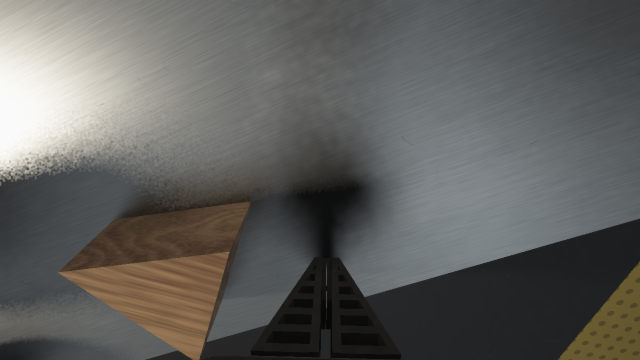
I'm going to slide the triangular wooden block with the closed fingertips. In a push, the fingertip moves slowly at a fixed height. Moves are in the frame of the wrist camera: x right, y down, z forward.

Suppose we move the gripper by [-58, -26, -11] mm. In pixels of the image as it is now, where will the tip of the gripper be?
[195, 219]

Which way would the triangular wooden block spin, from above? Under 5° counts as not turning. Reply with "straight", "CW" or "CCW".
CCW
